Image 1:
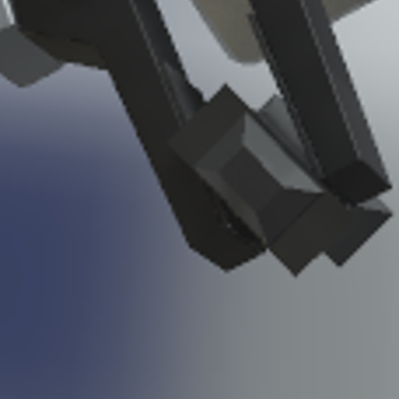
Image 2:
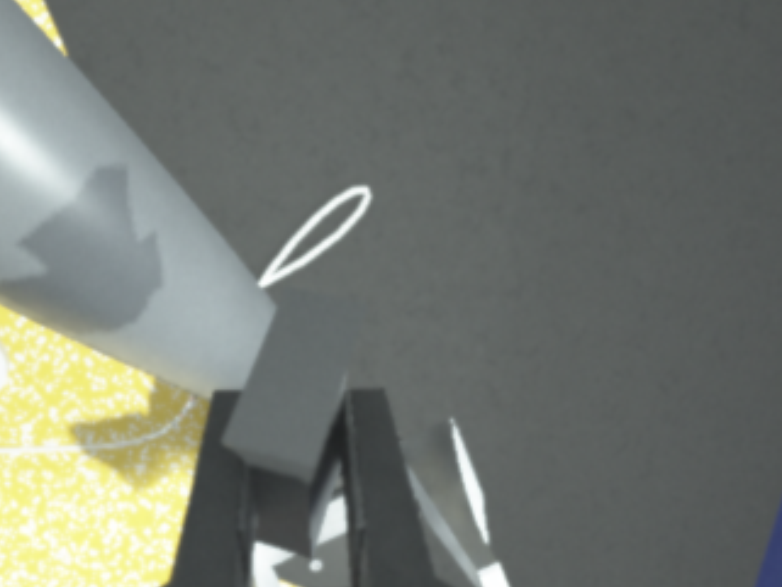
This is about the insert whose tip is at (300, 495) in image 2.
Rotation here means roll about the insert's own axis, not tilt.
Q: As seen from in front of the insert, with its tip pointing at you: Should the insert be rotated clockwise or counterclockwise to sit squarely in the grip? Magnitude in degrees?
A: Clockwise, 18 deg

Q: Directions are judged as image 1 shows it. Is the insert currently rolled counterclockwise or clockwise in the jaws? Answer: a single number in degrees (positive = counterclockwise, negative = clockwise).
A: 18
